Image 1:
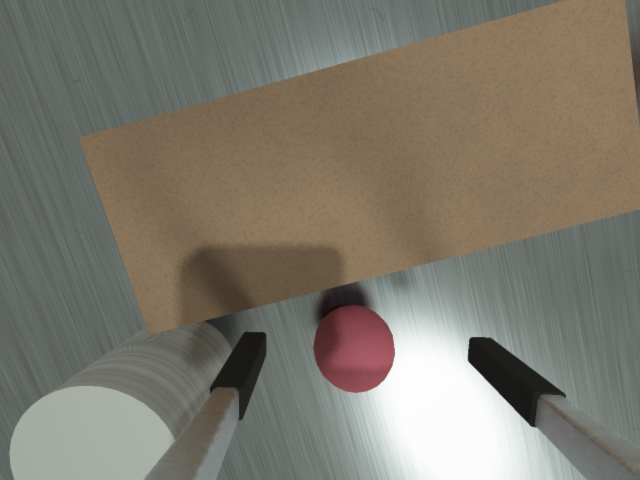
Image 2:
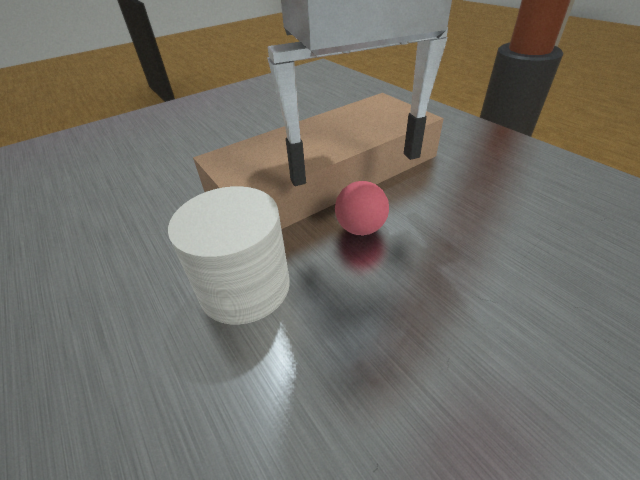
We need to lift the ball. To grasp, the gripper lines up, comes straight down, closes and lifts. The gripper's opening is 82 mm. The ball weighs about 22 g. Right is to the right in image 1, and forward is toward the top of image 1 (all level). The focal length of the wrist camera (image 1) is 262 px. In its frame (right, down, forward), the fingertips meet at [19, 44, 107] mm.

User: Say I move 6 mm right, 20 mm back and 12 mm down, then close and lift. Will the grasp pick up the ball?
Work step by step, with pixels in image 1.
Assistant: Open fingertips: [285, 372] and [462, 376]
Their height above the table: 35 mm
Way in: clear.
The fingers overlap it by 6 mm from their tips.
They meet a corner or a slope.
That's too steep for friction to hold.
Answer: No.

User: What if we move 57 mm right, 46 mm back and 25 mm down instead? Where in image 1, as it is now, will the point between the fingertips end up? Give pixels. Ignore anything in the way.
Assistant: [465, 405]

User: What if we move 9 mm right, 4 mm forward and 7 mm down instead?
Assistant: [385, 328]
